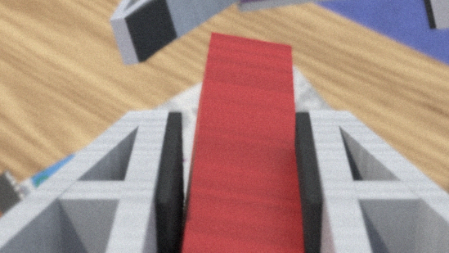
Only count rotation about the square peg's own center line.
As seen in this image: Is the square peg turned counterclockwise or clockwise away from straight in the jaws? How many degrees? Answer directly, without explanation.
clockwise, 10 deg
